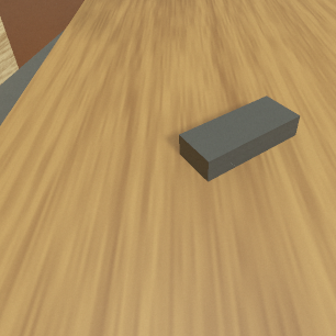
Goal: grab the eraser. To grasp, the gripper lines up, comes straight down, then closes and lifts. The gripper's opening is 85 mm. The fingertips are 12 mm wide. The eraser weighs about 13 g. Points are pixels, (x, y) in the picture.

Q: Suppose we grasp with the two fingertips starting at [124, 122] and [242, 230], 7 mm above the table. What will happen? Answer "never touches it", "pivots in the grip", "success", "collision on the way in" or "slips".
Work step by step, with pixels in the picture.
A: Way in: clear.
Between the pads: nothing. They close 5 mm to the side of it.
Answer: never touches it
